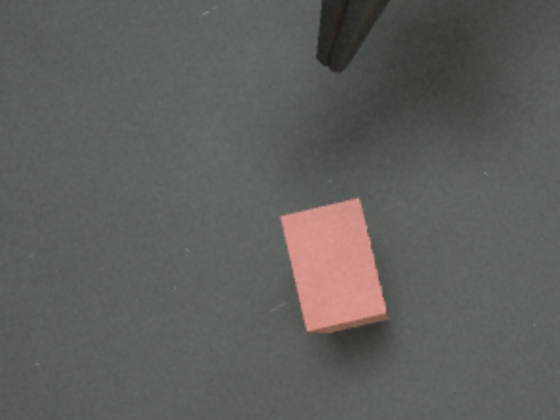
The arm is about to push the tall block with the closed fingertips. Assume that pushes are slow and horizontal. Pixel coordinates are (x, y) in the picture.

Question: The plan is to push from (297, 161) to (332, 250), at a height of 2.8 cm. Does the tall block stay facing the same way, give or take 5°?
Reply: Yes.
